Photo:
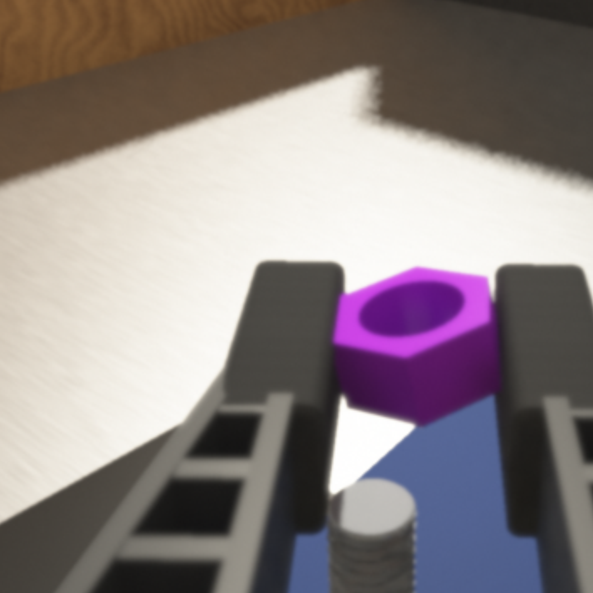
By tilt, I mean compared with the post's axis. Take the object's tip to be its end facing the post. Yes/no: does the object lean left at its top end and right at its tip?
yes

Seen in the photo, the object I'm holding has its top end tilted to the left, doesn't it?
Yes

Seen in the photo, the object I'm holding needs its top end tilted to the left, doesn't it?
No

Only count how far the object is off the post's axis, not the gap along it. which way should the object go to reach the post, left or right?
left

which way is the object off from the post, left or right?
right

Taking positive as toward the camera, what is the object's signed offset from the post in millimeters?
-2 mm
